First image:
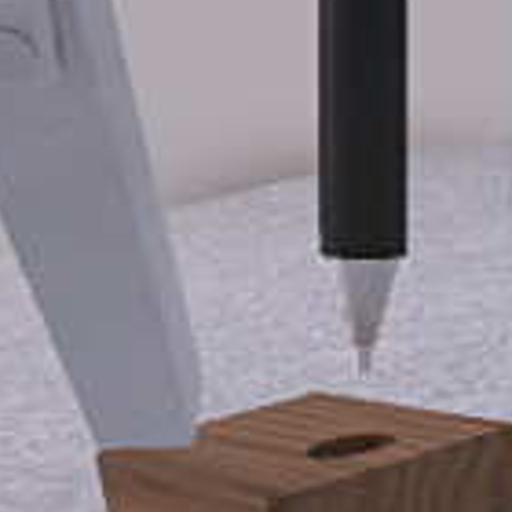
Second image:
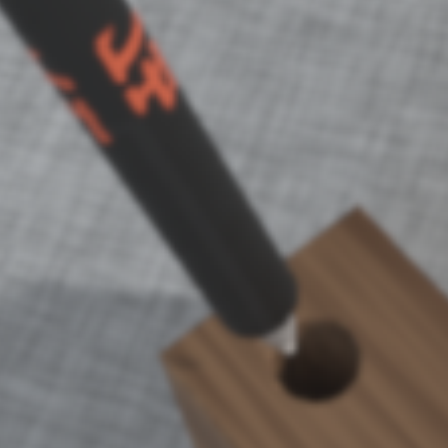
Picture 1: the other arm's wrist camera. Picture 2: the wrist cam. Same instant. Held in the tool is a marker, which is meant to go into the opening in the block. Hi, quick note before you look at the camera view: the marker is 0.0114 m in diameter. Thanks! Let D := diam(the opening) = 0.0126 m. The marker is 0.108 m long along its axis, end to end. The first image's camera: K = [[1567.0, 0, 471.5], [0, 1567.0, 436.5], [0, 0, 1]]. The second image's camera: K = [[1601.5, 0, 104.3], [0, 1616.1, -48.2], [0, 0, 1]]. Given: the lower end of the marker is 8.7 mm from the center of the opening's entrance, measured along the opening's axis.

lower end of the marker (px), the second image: [290, 348]
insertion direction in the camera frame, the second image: [0.20, 0.63, 0.75]
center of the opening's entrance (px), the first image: [352, 443]
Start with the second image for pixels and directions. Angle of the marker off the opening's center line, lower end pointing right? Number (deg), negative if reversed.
10
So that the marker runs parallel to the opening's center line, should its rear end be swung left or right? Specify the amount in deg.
right, 10°
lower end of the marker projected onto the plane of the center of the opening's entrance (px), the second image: [296, 376]
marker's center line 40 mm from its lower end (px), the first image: [363, 60]
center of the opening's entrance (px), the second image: [315, 359]
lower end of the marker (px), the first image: [363, 373]
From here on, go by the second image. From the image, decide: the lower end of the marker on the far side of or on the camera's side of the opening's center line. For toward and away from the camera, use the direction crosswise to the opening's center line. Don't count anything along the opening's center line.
camera's side
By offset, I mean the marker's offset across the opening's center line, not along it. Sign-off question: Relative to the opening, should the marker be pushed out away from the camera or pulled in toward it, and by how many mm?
Out away from the camera, 2.0 mm
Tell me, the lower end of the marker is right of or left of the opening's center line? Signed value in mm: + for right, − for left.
-3.1
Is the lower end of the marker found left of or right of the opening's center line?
left
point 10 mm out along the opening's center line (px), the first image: [339, 370]
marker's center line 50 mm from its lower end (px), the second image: [168, 163]
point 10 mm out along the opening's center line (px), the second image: [308, 326]
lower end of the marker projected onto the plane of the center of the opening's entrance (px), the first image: [374, 436]
